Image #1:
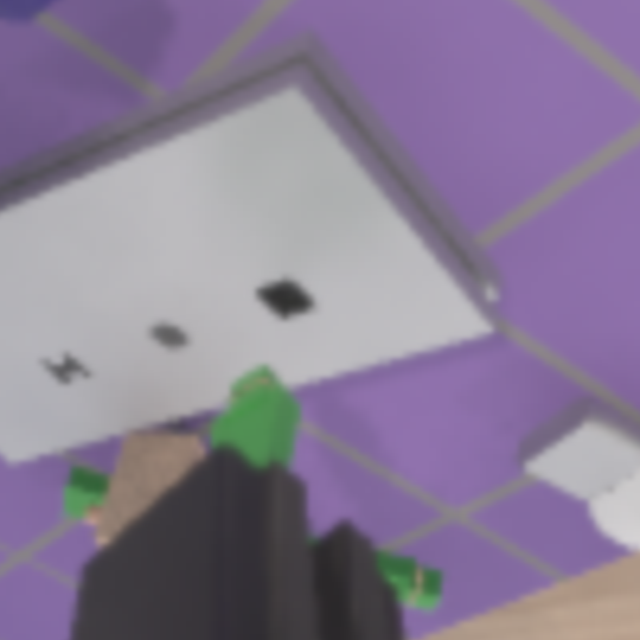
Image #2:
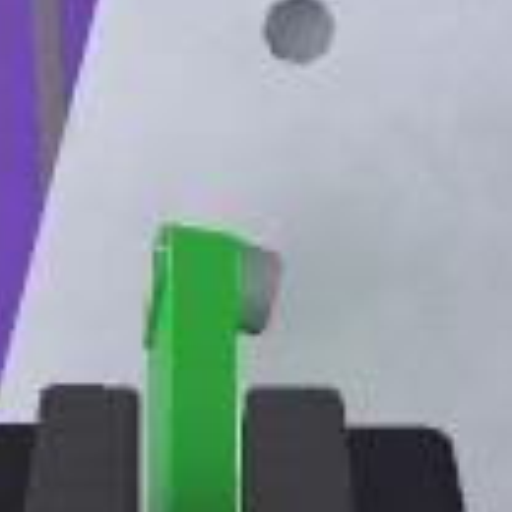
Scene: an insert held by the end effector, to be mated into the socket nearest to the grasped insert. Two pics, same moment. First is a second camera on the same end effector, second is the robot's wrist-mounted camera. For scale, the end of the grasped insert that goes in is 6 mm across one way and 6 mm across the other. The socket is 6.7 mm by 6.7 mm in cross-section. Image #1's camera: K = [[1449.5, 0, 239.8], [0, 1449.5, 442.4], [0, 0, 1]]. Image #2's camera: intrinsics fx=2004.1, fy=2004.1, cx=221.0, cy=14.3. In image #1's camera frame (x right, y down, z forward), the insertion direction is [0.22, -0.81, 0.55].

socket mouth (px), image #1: (285, 299)
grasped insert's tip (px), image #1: (260, 388)
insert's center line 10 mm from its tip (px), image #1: (255, 430)
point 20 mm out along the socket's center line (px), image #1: (254, 420)
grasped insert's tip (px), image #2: (193, 264)
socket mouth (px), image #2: (234, 284)
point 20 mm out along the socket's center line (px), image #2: (192, 301)
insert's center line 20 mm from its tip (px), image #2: (192, 401)
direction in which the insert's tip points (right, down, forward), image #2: [-0.01, -0.30, 0.95]
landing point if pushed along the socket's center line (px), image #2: (221, 256)
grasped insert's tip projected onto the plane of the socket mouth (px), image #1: (281, 309)
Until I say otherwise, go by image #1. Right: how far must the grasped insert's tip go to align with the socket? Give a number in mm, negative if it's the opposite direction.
0.2
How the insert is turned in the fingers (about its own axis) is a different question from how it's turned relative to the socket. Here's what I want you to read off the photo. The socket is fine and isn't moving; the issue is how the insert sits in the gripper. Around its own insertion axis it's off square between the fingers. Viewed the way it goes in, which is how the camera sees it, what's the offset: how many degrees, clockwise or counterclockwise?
9 degrees clockwise
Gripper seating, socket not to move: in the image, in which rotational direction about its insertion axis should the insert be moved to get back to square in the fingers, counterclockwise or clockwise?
Counterclockwise
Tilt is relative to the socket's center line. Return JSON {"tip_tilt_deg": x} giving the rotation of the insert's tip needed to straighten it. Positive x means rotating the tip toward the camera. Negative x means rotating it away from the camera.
{"tip_tilt_deg": 23}
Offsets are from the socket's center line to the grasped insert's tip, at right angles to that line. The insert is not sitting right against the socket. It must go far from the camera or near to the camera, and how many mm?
Near to the camera, by 2.4 mm.
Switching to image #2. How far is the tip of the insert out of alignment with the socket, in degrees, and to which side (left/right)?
8 degrees, left
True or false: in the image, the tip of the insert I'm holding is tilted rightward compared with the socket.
False
